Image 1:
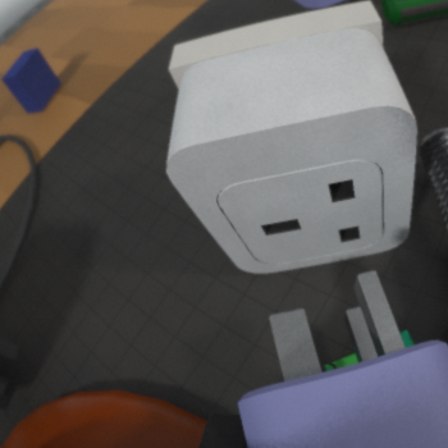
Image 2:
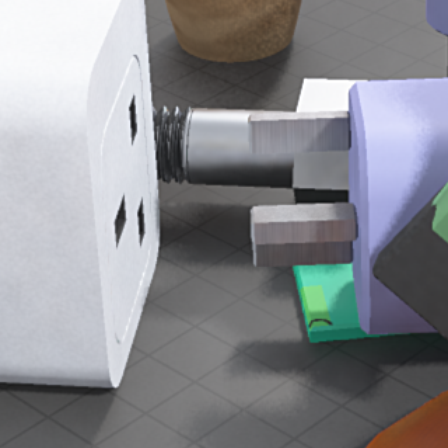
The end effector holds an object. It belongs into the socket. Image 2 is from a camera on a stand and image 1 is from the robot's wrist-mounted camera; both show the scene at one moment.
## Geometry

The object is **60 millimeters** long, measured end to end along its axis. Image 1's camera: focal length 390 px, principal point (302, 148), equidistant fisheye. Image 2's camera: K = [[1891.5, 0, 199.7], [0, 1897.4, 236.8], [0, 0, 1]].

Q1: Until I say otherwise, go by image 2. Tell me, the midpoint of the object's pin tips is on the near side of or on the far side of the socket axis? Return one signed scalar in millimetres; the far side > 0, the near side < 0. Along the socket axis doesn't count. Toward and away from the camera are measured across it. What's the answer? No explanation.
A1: -0.4

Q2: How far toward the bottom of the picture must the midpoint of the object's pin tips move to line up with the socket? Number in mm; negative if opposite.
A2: -1.2

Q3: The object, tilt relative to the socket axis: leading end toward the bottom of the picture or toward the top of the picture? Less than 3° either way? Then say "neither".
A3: Down

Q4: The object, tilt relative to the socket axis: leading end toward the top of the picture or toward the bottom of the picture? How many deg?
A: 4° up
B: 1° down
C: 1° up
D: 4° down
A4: D

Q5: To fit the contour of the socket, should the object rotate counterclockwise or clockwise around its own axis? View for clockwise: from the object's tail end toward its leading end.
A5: Counterclockwise

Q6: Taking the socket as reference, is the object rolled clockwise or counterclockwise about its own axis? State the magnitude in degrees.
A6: Clockwise, 11°

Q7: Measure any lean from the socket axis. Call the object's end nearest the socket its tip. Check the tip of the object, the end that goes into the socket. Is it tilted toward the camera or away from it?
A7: Toward the camera

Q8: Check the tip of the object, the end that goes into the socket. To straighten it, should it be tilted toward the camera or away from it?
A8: Away from it

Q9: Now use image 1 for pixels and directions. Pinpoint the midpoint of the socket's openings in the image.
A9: (309, 222)

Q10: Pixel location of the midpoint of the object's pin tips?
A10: (318, 306)

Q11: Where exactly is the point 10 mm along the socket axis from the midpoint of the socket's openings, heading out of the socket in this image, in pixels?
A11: (314, 256)

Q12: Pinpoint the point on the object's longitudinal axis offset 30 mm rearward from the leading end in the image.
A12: (355, 430)

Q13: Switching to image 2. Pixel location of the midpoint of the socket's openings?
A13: (128, 198)

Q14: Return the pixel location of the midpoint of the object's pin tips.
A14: (251, 209)

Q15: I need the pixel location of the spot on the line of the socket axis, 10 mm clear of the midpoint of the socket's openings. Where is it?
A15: (182, 200)

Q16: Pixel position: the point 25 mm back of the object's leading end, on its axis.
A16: (391, 204)

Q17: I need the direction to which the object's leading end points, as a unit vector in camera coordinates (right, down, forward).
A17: [-1.00, 0.04, 0.04]

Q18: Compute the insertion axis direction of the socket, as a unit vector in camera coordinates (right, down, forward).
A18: [-0.99, -0.04, 0.15]

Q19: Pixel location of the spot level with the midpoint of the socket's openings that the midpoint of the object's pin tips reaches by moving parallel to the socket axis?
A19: (127, 205)

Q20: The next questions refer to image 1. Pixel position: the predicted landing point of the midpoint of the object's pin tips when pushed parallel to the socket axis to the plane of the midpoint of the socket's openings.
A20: (306, 224)
